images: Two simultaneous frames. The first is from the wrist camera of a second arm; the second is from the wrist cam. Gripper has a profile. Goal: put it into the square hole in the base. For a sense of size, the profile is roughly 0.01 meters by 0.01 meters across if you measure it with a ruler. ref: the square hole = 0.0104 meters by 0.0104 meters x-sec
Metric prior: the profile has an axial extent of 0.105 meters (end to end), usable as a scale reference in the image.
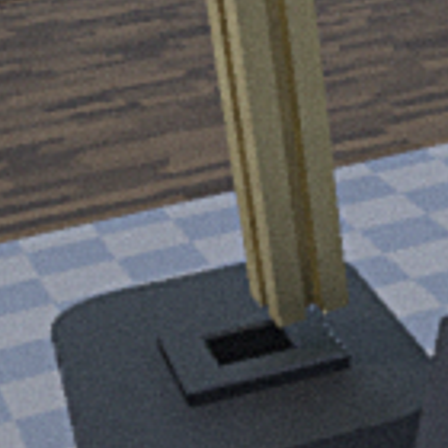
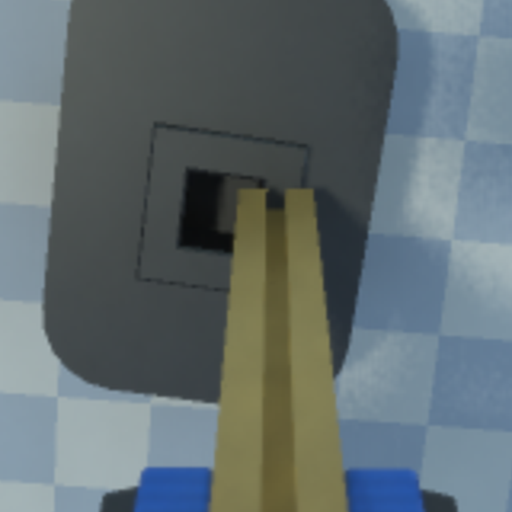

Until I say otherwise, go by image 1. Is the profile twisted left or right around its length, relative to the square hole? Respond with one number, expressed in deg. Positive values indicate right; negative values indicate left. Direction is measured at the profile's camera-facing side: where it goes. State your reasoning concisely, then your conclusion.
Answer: Across its tip, its midline runs from (265, 311) to (333, 289)
Matched to the square hole, that would run from (264, 308) to (335, 291)
So it's rolled about 8° right
Final answer: 8
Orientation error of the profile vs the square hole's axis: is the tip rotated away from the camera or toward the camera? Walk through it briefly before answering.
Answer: If it were straight, the profile would be seen about 67° from end-on
It's seen about 59° from end-on
Its back end leans 67 - 59 = 8° toward the camera, so its tip points away from the camera
Final answer: Away
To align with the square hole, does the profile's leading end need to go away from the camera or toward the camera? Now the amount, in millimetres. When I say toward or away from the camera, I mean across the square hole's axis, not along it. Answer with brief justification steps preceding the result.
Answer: Tip at (300, 300), square hole at (250, 341)
Gap along the axis ≈ 4.2 mm
Pushed straight in, it lands at (304, 328)
Its miss has a component of 4.3 px away from the camera
Scale that way ≈ 2.99 px/mm
Offset = 4.3 / 2.99 = 1.4 mm
Final answer: 1.4 mm toward
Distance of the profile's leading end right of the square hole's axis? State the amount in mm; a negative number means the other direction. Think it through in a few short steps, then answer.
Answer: Tip at (300, 300), square hole at (250, 341)
Gap along the axis ≈ 4.2 mm
Pushed straight in, it lands at (304, 328)
Its miss has a component of 55.9 px right
Scale that way ≈ 7.49 px/mm
Offset = 55.9 / 7.49 = 7.5 mm
Final answer: 7.5
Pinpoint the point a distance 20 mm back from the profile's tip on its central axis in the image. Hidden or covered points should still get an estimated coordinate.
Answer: (282, 168)
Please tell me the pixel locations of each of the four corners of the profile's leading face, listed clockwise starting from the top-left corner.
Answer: (251, 295), (318, 274), (349, 305), (280, 327)
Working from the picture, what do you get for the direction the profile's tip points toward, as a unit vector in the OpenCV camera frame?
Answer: [0.01, 0.85, 0.53]
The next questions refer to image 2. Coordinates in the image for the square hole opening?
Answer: (220, 214)
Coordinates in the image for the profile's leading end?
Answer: (275, 225)
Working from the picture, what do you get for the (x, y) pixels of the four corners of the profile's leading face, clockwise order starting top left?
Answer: (239, 189), (313, 189), (311, 261), (239, 261)
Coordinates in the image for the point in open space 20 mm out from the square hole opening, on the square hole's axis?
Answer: (219, 235)
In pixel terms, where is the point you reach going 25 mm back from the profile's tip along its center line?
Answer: (276, 282)
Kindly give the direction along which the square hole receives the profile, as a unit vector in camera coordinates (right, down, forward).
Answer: [-0.02, -0.33, 0.94]
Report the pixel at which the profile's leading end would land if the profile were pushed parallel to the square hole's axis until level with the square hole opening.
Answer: (274, 221)
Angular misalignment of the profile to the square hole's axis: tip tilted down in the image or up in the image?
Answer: Up
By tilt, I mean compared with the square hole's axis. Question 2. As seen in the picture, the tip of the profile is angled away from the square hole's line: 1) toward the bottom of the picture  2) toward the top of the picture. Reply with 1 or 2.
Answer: 2
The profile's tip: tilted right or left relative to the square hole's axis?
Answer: Right
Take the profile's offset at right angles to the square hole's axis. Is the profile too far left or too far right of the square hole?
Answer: right
